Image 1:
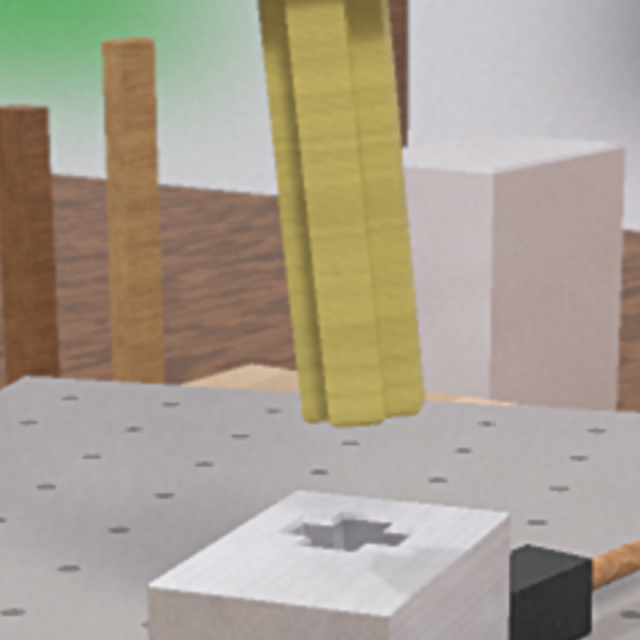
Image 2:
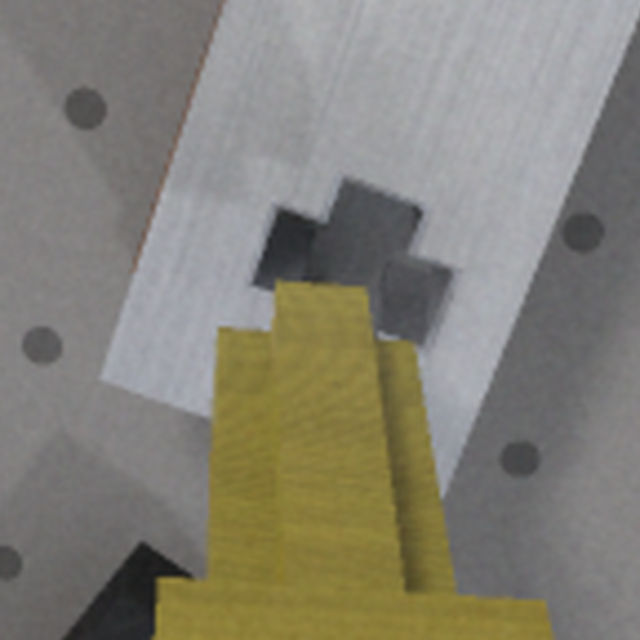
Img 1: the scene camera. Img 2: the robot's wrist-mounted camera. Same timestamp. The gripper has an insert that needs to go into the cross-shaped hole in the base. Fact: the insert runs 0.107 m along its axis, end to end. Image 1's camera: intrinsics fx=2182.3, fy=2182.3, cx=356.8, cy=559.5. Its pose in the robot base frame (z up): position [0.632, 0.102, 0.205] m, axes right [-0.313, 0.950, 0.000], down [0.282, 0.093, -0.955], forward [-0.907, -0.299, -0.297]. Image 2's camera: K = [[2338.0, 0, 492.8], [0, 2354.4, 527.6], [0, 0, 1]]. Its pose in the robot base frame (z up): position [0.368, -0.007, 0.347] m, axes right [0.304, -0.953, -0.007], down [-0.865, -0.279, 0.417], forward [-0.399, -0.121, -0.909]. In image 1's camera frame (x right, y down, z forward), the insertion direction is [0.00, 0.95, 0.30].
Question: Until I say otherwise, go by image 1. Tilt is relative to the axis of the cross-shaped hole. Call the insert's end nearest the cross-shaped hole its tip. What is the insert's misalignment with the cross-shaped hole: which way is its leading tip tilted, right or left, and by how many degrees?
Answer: Right, 6 degrees
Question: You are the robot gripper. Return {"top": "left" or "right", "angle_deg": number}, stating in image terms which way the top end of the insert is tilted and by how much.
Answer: {"top": "left", "angle_deg": 6}
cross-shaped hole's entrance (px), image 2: [351, 280]
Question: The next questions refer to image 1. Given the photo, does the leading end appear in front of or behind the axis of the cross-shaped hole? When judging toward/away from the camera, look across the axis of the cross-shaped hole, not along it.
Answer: behind
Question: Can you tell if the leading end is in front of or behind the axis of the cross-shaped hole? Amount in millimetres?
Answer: 3 mm behind
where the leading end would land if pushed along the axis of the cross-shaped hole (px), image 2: [326, 308]
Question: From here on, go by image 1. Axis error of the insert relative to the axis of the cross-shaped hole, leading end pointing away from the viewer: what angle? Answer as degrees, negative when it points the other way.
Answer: -2
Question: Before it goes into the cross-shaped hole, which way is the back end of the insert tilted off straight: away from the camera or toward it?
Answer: The back end is tilted 2° away from the camera.
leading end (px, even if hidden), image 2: [312, 372]
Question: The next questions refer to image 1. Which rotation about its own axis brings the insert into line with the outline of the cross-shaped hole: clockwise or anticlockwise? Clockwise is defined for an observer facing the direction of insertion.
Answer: clockwise
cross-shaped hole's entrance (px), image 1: [348, 531]
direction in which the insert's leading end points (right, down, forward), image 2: [-0.09, -0.45, 0.89]
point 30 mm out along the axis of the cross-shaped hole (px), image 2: [333, 376]
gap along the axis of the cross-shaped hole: 20 mm
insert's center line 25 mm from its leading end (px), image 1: [350, 273]
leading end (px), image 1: [365, 415]
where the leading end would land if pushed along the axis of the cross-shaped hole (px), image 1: [365, 526]
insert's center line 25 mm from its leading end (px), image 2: [319, 474]
